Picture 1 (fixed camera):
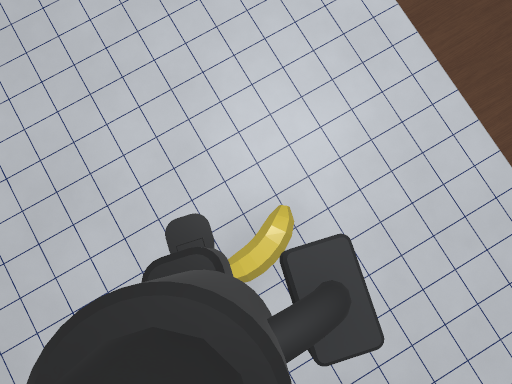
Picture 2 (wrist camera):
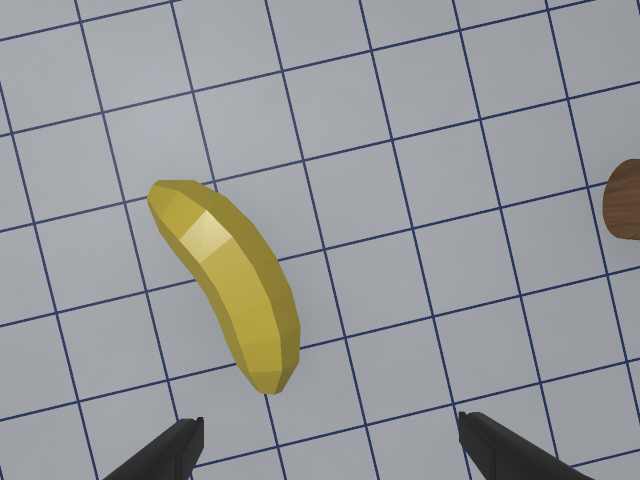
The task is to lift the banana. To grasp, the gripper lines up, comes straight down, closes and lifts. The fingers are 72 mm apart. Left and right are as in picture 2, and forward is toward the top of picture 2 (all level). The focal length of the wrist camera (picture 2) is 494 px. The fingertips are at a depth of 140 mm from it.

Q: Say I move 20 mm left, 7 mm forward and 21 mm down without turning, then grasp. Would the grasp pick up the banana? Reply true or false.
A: false

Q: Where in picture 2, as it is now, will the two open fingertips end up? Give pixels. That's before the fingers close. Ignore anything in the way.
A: (154, 383) and (376, 378)

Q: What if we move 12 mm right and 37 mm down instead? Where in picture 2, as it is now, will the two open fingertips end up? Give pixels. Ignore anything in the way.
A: (260, 390) and (461, 386)

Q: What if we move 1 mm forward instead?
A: (204, 429) and (458, 424)
